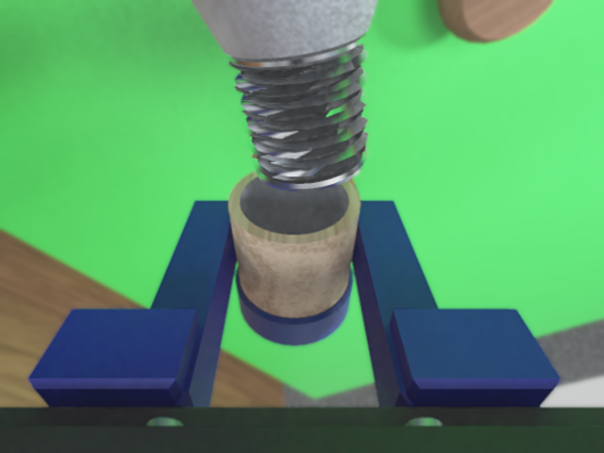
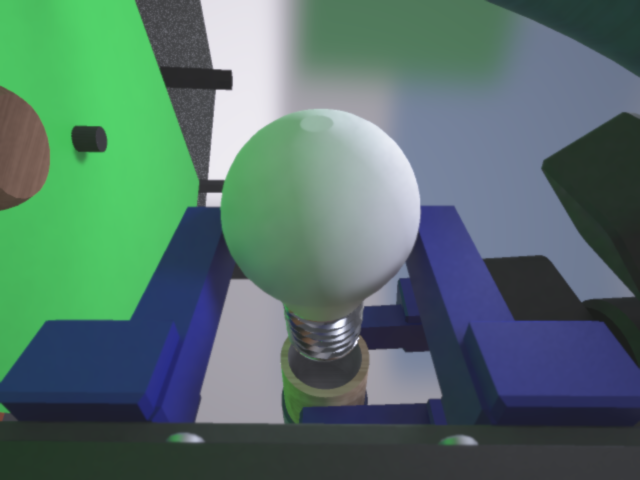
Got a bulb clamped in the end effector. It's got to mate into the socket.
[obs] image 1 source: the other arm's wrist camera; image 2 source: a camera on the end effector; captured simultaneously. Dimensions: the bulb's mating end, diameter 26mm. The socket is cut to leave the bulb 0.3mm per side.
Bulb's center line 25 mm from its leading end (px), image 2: [322, 285]
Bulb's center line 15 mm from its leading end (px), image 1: [302, 96]
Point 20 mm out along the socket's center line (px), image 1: [294, 120]
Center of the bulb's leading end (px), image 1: [310, 161]
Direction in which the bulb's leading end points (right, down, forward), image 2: [0.04, 0.70, 0.71]
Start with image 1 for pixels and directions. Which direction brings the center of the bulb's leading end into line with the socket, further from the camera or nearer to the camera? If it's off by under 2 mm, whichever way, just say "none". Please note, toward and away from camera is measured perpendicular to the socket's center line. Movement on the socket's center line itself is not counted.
none
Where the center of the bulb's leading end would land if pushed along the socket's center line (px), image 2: [323, 346]
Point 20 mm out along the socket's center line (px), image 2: [325, 318]
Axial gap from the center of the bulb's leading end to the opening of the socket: 10 mm
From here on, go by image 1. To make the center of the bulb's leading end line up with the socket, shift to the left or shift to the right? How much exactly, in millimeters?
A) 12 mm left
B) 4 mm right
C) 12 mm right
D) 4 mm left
D
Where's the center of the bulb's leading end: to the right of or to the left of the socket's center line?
Right
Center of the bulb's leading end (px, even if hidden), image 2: [324, 328]
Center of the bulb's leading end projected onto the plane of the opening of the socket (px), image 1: [309, 196]
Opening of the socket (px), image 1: [294, 197]
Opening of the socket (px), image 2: [324, 354]
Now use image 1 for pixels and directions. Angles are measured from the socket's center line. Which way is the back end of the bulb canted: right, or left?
It's canted left.
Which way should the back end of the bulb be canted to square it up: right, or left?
It should be canted right.
